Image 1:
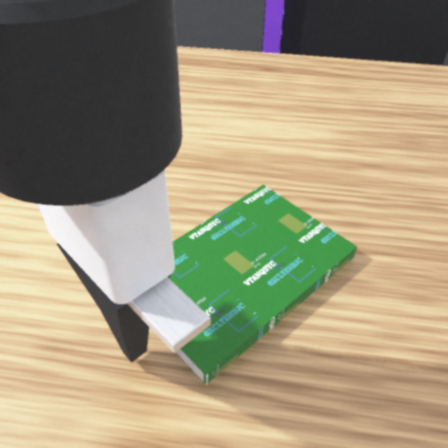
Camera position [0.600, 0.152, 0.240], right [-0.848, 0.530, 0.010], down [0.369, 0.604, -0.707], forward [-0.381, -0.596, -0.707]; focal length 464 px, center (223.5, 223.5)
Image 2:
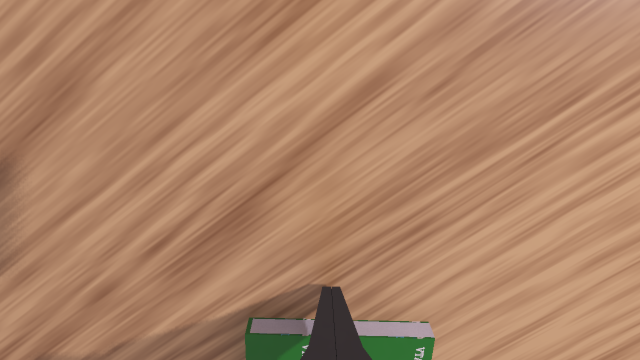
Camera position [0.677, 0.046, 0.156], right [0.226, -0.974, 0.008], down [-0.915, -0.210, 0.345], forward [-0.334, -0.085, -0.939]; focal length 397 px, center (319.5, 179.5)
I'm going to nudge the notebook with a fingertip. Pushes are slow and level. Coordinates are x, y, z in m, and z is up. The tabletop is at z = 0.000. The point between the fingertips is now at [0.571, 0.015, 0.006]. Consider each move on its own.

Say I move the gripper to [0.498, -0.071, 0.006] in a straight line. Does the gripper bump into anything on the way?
Yes.

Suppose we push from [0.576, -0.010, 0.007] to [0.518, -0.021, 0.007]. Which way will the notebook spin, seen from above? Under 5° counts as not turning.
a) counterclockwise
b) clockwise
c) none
b

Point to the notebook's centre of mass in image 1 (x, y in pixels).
[239, 267]

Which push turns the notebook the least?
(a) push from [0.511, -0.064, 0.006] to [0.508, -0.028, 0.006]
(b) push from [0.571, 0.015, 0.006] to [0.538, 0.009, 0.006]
(b)

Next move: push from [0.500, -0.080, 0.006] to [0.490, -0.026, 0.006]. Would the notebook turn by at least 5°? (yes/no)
no

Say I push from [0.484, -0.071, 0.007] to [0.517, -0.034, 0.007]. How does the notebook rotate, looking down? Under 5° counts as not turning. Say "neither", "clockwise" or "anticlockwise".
anticlockwise

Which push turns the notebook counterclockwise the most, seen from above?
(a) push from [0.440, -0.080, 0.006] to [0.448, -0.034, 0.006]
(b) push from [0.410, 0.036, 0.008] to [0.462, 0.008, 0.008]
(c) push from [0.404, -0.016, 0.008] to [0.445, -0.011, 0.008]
(b)
